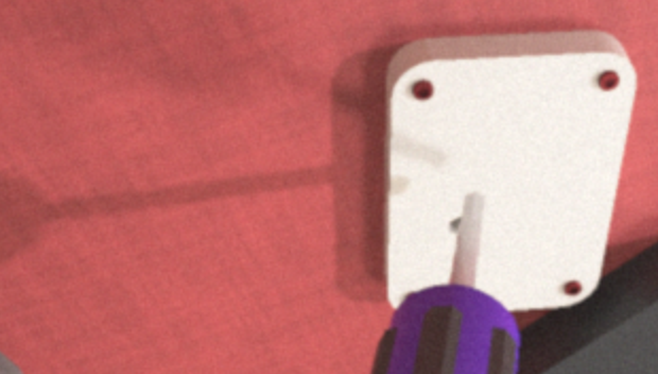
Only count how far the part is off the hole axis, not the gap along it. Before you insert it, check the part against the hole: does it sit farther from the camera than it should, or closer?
Closer
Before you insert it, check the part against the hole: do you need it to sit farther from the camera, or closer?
Farther
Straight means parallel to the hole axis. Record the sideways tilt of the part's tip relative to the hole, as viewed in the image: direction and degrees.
Right, 13°
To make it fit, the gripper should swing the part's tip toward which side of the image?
Left
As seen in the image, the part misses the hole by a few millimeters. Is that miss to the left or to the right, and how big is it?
To the right, 4.2 mm
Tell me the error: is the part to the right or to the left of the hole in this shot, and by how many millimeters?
To the right, 4.2 millimeters
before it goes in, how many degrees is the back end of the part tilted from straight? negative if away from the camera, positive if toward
+11°
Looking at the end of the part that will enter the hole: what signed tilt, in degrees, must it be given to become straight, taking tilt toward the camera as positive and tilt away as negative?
11°
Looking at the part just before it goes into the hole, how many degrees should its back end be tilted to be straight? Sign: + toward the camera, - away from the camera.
-11°
